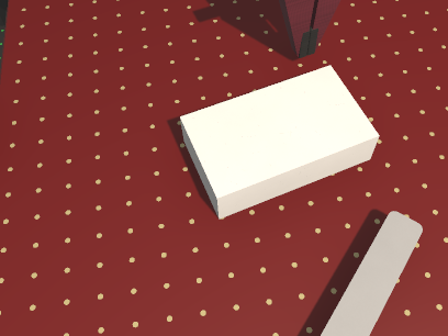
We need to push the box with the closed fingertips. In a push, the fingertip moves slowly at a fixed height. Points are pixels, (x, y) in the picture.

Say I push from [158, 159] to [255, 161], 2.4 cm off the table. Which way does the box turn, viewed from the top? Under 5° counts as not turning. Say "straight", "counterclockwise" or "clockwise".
counterclockwise
